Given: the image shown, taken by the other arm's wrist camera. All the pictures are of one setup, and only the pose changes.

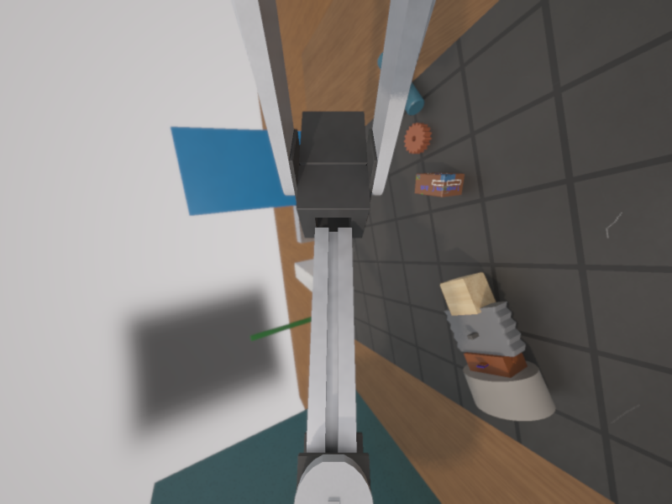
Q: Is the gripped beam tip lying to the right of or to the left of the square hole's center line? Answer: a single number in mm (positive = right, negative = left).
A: 0.1

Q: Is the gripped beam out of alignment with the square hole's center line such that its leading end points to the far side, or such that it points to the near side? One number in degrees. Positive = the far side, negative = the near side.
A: -1

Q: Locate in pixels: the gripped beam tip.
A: (333, 234)

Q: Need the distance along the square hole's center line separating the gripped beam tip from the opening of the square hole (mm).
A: 4.5 mm

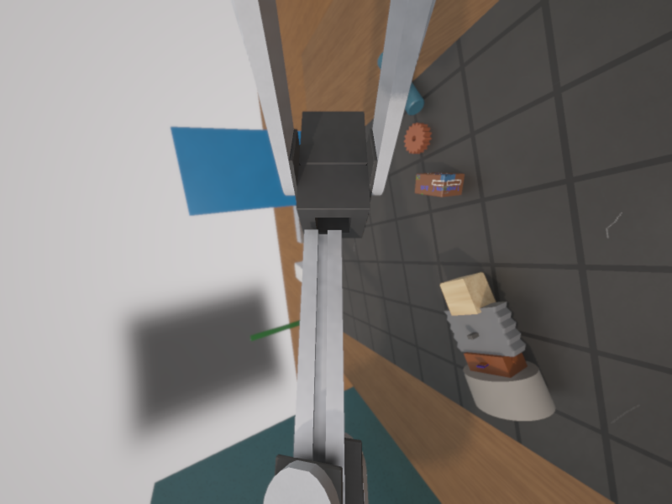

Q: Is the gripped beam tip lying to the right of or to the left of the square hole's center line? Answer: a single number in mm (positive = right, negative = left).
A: -4.2

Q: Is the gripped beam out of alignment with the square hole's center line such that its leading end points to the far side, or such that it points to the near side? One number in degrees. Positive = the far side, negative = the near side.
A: 0

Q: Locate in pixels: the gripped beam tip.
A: (323, 237)

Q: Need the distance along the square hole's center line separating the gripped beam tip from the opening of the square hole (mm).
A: 5.5 mm

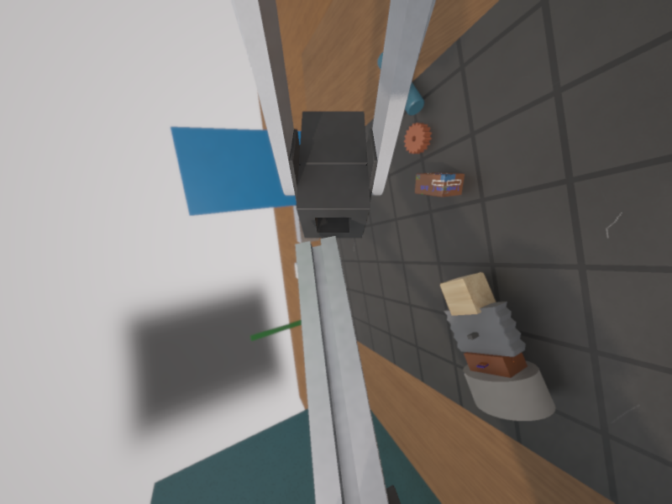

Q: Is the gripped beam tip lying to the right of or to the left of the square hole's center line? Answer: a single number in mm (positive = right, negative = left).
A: -5.8

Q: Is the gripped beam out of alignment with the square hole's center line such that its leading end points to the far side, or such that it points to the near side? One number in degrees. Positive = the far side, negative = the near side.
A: 12

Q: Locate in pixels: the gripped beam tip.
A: (319, 250)

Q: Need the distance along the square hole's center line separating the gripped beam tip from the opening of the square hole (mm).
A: 14.6 mm
